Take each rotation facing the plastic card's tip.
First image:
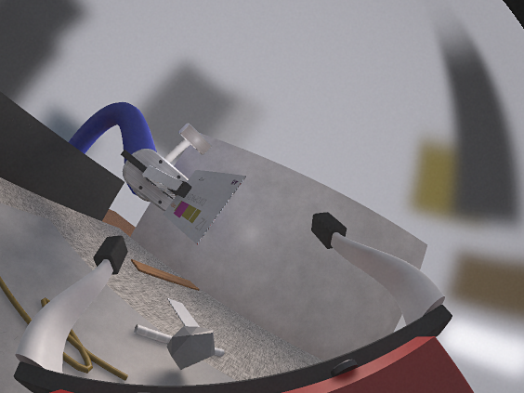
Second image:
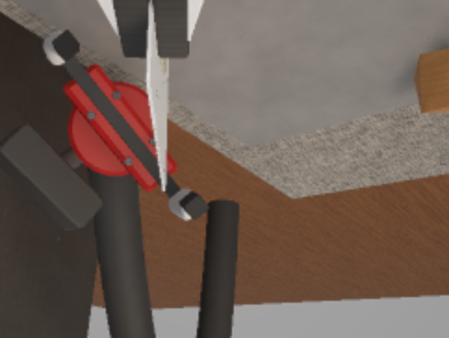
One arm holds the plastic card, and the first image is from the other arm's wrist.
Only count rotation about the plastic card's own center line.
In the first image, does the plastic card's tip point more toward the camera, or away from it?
toward
